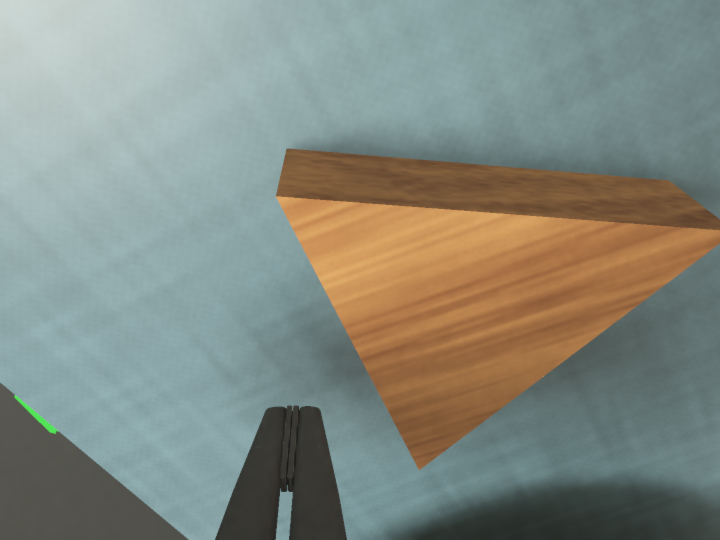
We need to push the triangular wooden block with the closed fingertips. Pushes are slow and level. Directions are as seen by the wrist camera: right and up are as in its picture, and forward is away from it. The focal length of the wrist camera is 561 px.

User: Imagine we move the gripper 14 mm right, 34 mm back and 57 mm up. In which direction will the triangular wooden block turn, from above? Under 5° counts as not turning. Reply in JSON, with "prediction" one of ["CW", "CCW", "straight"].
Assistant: {"prediction": "CW"}
